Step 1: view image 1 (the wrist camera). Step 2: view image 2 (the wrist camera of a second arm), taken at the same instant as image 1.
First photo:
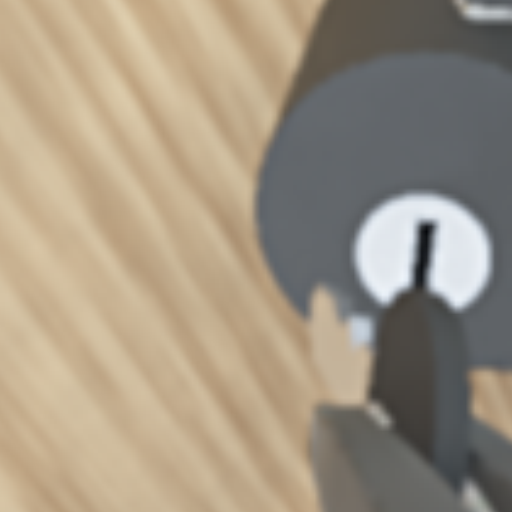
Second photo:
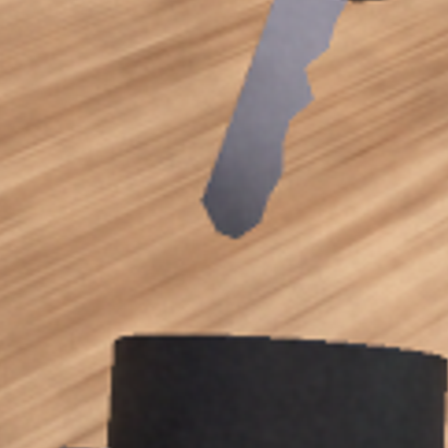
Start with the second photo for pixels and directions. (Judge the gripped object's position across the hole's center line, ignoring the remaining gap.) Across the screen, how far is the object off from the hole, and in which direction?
2.9 mm to the left

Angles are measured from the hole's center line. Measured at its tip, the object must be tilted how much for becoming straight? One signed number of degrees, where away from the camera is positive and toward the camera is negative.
-13°

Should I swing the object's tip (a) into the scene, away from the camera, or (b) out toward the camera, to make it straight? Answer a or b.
b

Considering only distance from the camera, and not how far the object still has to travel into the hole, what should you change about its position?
Move it closer to the camera

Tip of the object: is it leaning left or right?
Left.
